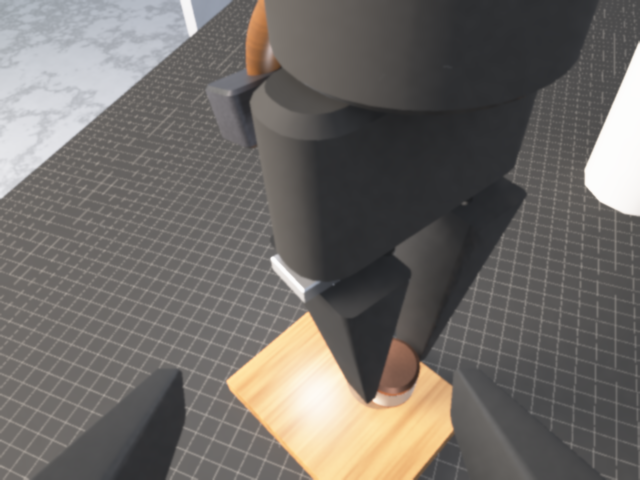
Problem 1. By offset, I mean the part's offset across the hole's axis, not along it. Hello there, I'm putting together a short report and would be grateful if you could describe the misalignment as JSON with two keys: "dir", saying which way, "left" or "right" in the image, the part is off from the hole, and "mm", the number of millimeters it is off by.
{"dir": "right", "mm": 5}
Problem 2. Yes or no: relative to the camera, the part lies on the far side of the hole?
No
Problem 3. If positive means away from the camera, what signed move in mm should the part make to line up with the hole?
+6 mm
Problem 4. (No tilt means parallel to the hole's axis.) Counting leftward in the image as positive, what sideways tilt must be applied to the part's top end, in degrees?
2°
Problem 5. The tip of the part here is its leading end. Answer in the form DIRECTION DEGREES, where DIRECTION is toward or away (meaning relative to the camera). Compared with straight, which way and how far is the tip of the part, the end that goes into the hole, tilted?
away 10
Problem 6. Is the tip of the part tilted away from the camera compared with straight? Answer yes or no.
yes
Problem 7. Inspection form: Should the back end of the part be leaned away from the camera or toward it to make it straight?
The back end should be leaned 10° away from the camera.
